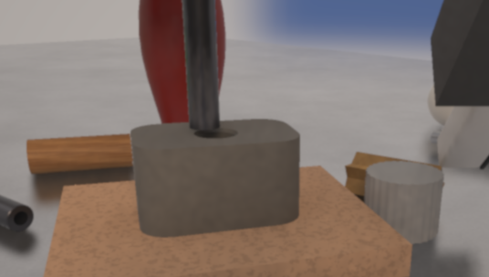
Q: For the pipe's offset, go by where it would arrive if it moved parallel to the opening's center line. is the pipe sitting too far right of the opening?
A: no
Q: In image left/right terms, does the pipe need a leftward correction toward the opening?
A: No
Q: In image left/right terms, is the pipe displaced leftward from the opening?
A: Yes
